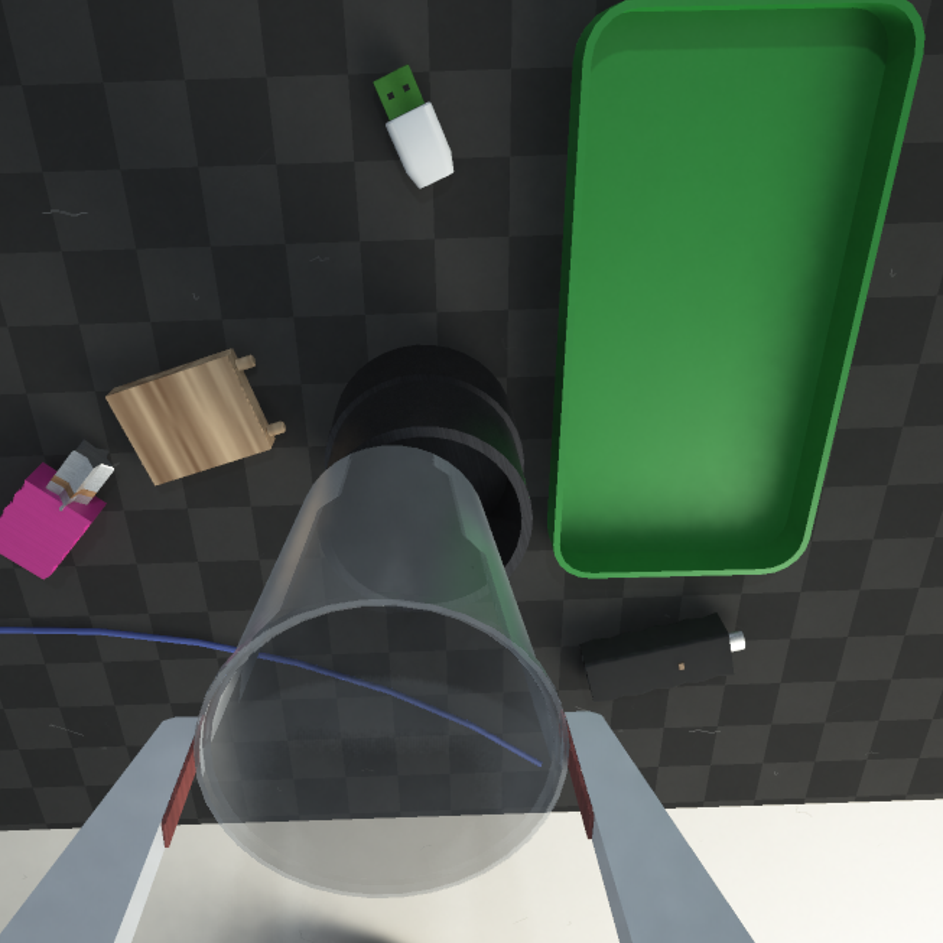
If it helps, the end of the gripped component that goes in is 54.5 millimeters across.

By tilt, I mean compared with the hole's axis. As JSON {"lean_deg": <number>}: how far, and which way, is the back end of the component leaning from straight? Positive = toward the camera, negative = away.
{"lean_deg": 5}
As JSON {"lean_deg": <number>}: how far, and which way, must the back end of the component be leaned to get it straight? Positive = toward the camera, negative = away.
{"lean_deg": -5}
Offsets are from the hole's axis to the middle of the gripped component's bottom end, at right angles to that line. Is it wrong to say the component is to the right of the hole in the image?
Yes
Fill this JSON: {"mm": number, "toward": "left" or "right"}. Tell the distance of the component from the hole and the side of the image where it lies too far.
{"mm": 9.3, "toward": "left"}
